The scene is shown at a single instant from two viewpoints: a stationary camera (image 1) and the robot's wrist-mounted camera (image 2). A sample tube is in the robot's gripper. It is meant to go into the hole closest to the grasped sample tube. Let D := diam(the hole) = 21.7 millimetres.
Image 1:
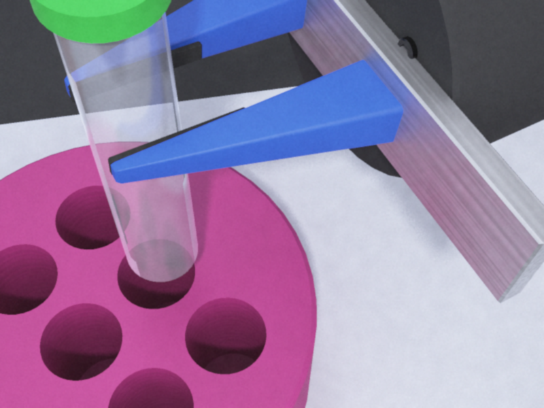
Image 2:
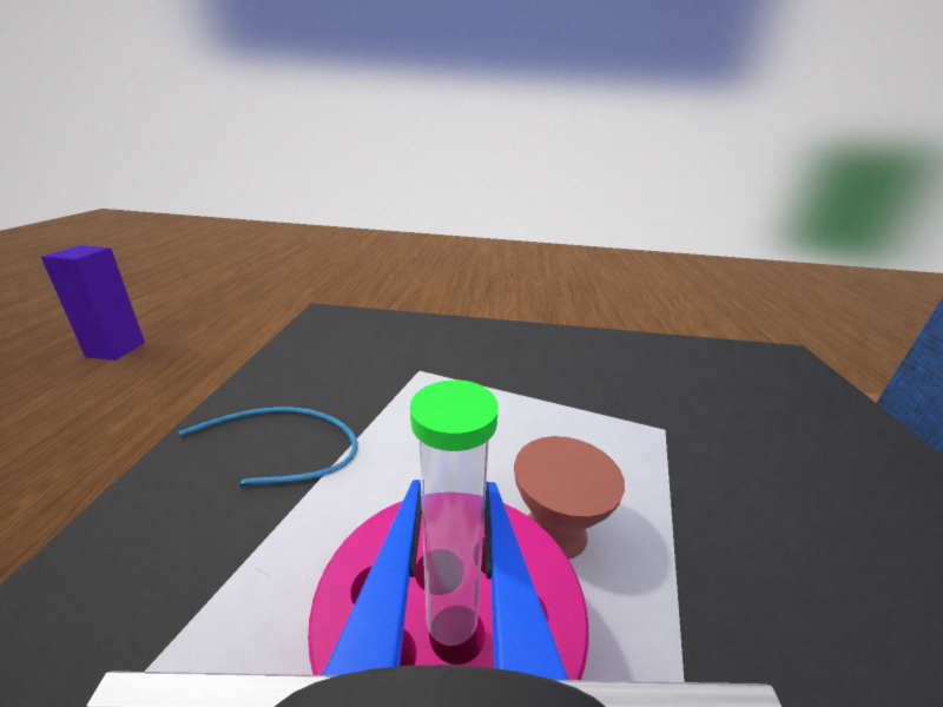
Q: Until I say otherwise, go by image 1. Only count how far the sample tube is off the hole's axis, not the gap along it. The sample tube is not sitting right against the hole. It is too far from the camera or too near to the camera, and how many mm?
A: Too near to the camera, by 1.8 mm.

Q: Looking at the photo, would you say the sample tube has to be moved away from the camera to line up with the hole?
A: Yes

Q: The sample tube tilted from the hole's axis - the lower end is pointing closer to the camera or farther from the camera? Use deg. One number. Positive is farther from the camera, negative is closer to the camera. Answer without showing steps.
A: 1

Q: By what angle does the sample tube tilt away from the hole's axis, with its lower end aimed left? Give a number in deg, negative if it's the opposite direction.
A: 1
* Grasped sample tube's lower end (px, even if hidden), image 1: [162, 251]
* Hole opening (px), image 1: [156, 273]
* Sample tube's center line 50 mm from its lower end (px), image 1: [137, 140]
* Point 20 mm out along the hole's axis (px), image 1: [146, 238]
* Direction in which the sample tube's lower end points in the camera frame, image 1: [-0.02, 0.51, 0.86]
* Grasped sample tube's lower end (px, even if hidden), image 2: [452, 619]
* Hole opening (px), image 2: [457, 633]
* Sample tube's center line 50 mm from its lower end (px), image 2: [453, 527]
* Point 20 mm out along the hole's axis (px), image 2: [459, 602]
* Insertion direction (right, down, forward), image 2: [-0.05, 0.87, 0.49]
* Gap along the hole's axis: 14.6 mm
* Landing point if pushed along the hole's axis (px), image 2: [450, 640]
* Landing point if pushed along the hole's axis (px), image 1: [169, 275]

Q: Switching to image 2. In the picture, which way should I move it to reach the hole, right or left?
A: right

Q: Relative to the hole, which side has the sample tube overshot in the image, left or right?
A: Left
